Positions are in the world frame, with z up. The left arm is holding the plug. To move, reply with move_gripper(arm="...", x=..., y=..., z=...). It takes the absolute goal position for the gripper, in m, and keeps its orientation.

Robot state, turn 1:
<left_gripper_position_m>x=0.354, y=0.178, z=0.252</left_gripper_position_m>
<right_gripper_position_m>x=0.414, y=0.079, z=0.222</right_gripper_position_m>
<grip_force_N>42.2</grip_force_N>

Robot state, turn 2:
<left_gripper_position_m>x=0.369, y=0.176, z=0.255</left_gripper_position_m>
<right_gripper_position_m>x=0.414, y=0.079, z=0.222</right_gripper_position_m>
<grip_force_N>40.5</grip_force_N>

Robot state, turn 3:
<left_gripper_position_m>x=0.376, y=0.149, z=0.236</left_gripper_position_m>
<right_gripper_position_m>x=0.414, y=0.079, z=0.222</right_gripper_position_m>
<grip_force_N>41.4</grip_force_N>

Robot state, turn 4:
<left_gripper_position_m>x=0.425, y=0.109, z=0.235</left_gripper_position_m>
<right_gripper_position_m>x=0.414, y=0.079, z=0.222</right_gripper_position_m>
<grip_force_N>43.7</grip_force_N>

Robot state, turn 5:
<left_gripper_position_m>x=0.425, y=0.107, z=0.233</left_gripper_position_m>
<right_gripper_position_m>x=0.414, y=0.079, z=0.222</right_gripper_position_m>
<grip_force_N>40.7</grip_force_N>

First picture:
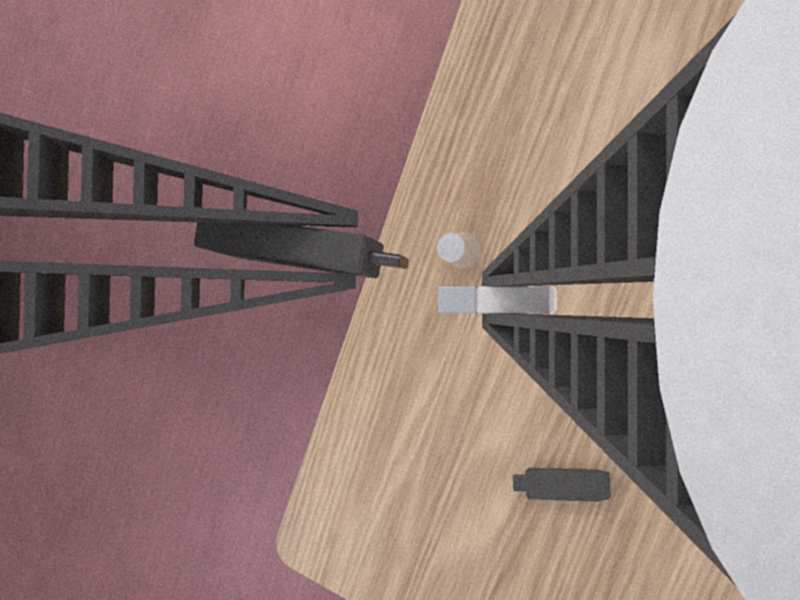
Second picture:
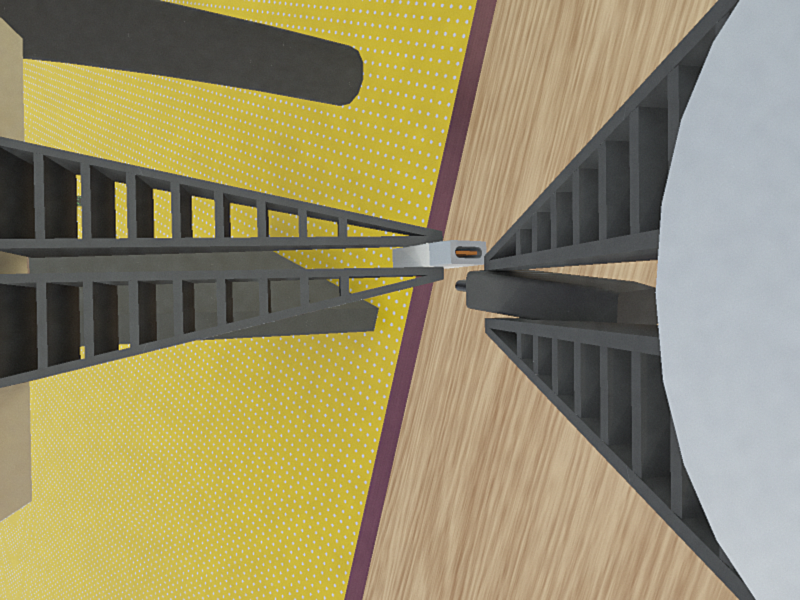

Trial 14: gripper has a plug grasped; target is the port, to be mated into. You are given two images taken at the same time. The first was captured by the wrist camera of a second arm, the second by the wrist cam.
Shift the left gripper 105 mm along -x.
move_gripper(arm="left", x=0.320, y=0.107, z=0.233)
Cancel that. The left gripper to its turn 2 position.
move_gripper(arm="left", x=0.369, y=0.176, z=0.255)
